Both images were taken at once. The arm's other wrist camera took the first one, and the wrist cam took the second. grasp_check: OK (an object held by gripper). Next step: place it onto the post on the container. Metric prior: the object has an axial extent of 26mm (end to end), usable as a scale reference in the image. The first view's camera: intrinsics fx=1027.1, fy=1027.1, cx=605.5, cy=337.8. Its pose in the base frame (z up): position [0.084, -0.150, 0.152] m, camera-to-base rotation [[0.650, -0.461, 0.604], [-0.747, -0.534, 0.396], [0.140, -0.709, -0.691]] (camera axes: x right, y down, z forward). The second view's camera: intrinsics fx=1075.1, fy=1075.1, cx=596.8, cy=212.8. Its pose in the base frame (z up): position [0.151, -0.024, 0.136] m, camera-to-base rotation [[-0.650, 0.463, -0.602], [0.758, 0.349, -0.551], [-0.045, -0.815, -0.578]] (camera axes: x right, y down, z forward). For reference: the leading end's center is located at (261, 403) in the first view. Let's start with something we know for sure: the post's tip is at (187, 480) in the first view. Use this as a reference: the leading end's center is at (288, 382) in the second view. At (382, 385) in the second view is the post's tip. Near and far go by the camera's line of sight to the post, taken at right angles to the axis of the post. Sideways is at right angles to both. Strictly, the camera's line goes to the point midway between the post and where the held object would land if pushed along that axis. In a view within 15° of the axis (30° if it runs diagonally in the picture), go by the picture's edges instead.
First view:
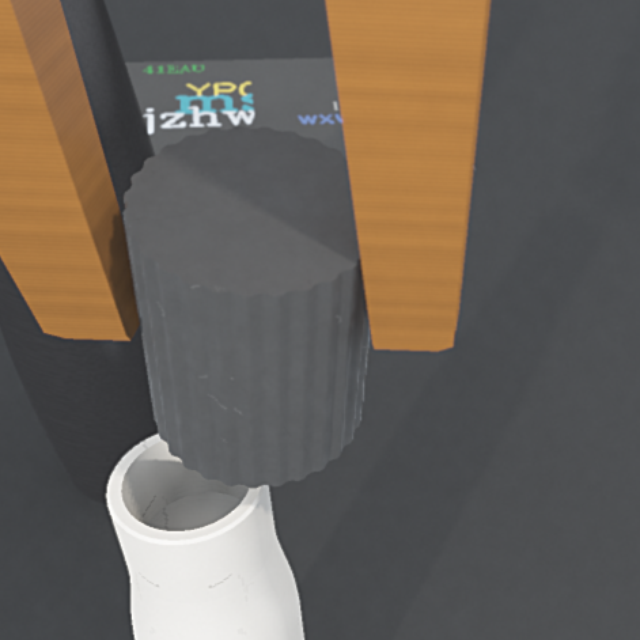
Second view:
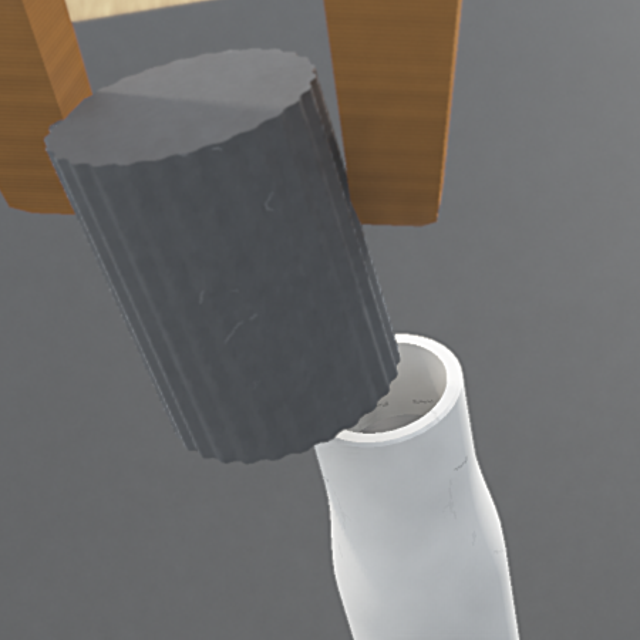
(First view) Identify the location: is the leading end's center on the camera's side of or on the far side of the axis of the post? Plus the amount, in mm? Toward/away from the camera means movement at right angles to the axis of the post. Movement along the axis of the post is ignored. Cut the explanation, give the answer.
3 mm to the far side

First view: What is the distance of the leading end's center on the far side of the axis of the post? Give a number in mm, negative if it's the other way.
3

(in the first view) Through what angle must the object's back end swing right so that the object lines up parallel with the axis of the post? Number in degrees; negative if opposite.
-3

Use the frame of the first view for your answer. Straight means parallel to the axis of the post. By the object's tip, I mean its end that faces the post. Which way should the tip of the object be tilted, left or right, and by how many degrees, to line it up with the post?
Right, 3 degrees

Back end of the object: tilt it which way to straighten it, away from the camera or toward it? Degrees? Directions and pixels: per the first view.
Away from the camera, 6°

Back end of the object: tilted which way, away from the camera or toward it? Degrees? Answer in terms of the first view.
Toward the camera, 6°
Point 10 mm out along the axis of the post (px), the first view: (172, 412)
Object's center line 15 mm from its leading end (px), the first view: (259, 301)
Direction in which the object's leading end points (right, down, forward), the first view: [-0.23, 0.64, 0.73]
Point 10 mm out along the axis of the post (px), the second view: (364, 302)
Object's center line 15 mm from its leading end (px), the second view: (233, 234)
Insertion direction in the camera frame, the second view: [0.05, 0.81, 0.58]
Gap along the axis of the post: 6 mm
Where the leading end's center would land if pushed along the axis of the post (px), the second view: (302, 432)
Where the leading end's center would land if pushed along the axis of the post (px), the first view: (266, 442)
